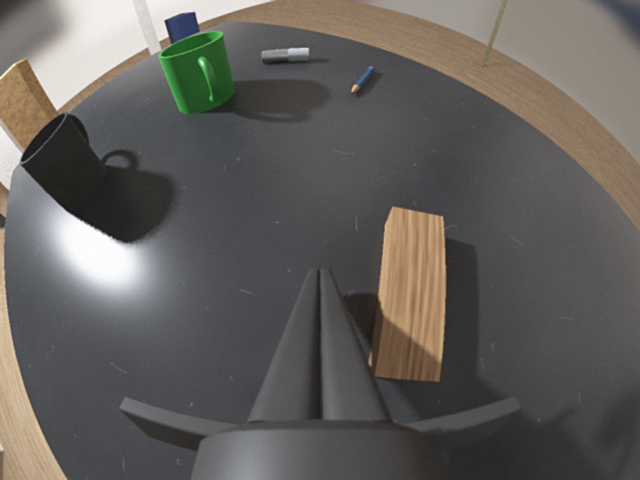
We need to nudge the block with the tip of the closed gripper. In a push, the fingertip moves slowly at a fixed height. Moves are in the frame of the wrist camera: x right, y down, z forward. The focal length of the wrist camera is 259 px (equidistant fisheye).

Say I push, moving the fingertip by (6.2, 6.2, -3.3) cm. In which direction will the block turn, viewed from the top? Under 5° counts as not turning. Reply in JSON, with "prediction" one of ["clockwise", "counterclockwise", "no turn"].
{"prediction": "counterclockwise"}
